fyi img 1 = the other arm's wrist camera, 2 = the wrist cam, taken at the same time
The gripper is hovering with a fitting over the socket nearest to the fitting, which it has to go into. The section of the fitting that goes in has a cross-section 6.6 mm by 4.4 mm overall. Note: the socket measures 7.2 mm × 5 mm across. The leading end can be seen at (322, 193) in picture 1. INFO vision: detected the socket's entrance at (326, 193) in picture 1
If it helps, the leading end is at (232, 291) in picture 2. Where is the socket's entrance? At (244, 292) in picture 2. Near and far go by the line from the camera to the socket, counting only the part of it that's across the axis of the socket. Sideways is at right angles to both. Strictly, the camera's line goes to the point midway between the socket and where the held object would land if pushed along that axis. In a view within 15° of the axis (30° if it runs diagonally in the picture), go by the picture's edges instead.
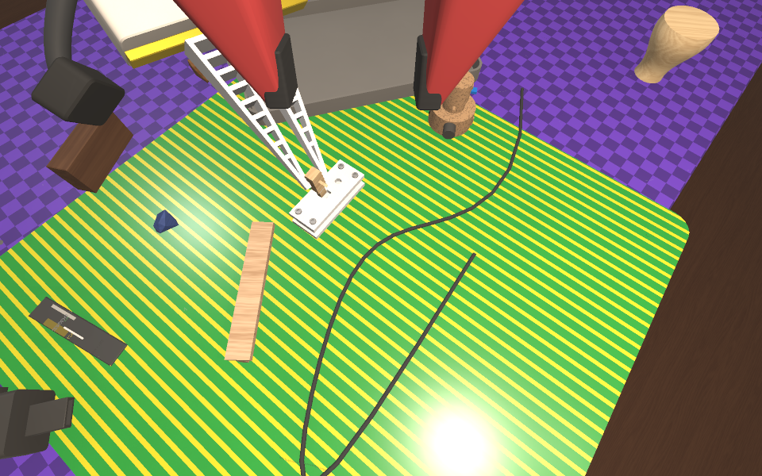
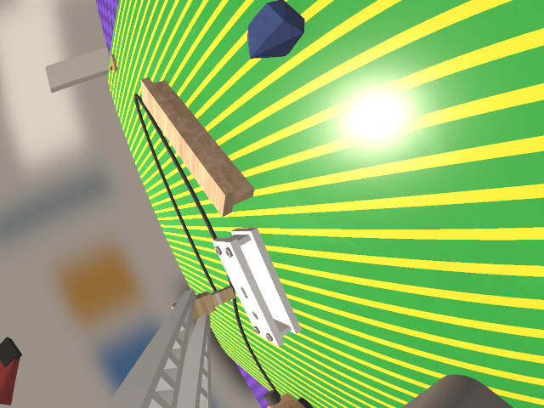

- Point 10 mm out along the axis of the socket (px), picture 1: (324, 187)
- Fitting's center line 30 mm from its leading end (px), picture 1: (313, 175)
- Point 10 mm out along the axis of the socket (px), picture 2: (229, 302)
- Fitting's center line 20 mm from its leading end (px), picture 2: (198, 305)
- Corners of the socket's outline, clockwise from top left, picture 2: (239, 286), (243, 288), (248, 299), (244, 297)
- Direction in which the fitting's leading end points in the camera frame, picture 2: [0.82, -0.26, 0.50]
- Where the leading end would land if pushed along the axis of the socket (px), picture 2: (241, 286)
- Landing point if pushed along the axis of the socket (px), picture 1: (323, 197)
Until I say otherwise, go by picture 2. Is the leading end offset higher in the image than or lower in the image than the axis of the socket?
Higher
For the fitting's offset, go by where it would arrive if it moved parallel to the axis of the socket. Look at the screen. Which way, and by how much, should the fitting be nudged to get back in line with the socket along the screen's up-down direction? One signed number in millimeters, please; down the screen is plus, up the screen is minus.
+3.9 mm
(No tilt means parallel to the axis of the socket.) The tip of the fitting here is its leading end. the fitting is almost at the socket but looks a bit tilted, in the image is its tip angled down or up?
its tip is angled down.
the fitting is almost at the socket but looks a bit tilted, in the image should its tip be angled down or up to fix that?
its tip should be angled up.
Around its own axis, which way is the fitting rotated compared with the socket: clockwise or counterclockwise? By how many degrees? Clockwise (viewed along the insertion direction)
Hard to tell from this view: somewhere between 11° clockwise and 19° counterclockwise. I'd look again from closer, or from another side.
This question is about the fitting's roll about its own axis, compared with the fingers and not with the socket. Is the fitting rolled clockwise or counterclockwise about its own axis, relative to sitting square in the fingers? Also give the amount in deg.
Can't tell exactly from this view: somewhere between 11° clockwise and 18° counterclockwise. I'd look again from closer, or from another side.
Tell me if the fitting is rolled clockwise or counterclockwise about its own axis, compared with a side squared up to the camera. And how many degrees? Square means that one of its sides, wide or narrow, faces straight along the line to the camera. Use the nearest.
Can't tell exactly from this view: somewhere between 43° clockwise and 5° clockwise. A closer look or another angle would help.
